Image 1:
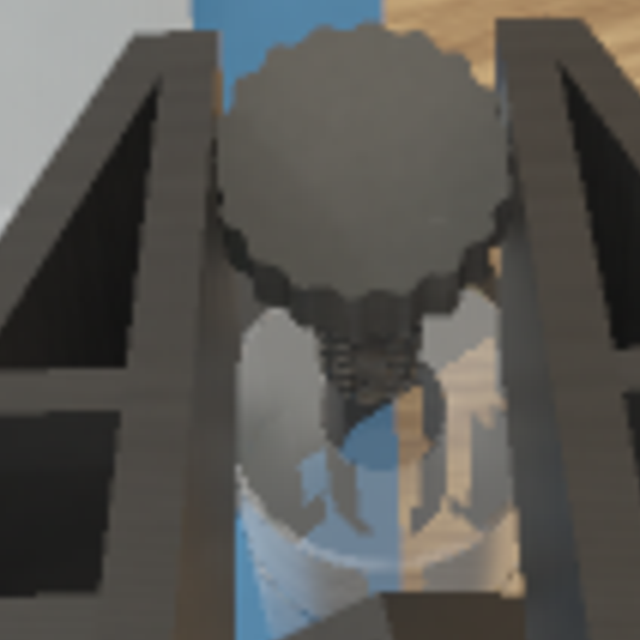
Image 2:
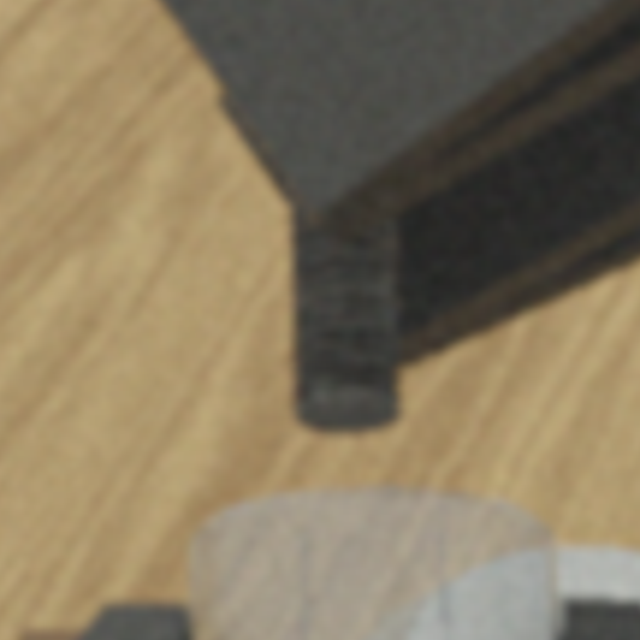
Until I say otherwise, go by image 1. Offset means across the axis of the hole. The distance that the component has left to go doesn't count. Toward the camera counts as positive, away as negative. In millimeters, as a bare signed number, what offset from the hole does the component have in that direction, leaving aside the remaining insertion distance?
-1.0
